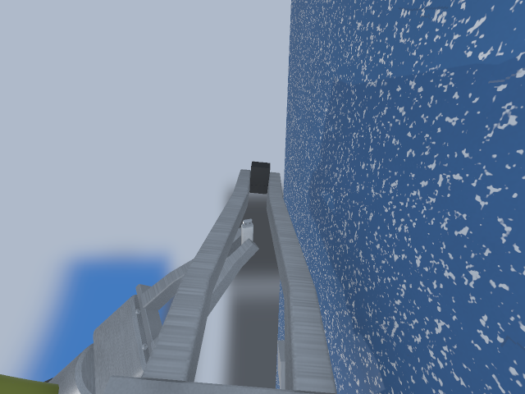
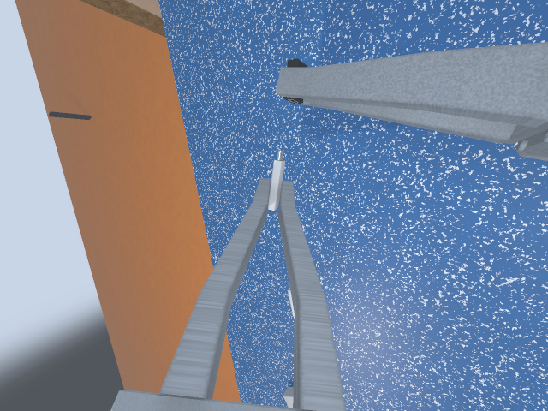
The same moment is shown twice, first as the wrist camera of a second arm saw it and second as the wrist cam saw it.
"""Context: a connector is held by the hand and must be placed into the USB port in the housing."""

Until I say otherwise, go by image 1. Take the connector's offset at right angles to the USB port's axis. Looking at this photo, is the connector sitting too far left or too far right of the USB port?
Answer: It's sitting too far left.

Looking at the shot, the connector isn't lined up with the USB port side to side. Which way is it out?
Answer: Left

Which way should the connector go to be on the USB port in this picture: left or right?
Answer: right
